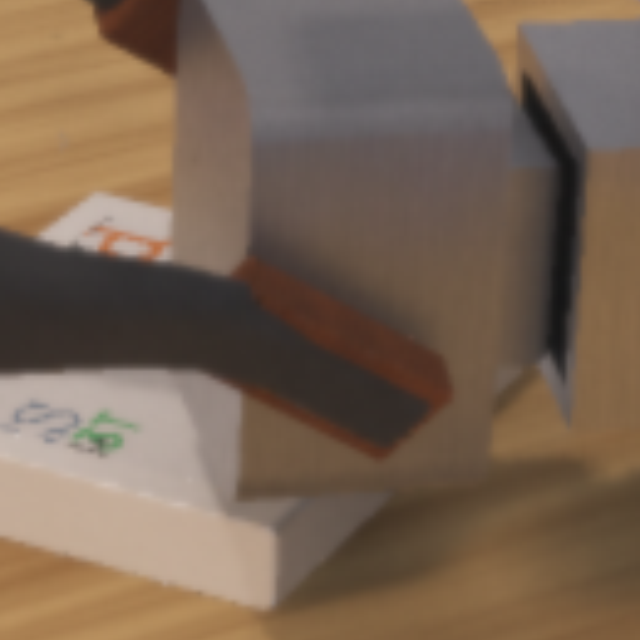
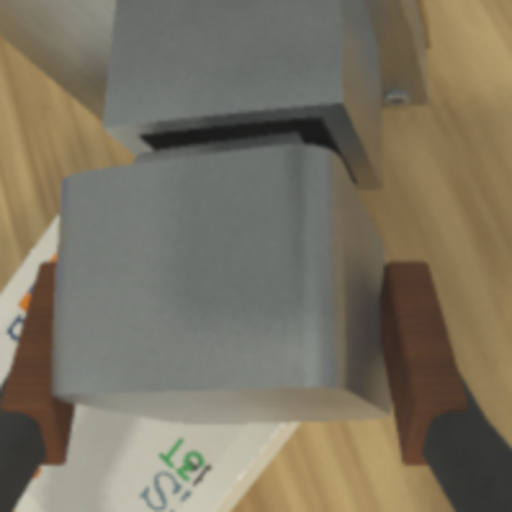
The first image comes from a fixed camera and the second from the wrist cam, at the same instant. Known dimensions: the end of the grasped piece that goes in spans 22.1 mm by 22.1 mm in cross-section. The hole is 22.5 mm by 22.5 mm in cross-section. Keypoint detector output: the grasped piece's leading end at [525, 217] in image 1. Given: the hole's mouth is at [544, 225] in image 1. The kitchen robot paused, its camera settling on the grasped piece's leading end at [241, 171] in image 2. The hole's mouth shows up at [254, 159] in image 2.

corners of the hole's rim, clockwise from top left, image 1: [525, 78], [576, 171], [563, 374], [513, 275]
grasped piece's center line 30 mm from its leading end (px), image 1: [234, 235]
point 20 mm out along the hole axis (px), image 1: [349, 234]
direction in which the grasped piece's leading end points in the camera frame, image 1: [0.95, -0.07, 0.31]
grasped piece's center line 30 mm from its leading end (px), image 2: [241, 389]
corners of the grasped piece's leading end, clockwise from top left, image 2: [140, 152], [297, 132], [331, 188], [196, 203]
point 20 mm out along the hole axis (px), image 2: [249, 302]
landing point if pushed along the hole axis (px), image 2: [241, 160]
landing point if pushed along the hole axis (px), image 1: [540, 216]

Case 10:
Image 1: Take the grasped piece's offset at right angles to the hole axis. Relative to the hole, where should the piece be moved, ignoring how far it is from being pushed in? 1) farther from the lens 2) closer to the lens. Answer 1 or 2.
2

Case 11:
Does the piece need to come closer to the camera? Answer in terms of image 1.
Yes.

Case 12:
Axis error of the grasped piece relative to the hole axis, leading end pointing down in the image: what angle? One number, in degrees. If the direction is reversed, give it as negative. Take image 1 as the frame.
-0.6

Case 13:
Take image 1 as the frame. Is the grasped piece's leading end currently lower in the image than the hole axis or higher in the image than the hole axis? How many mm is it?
higher, 0.8 mm

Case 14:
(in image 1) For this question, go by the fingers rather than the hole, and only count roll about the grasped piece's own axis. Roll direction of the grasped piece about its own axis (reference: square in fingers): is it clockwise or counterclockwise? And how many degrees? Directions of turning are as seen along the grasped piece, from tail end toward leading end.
counterclockwise, 17.9 degrees
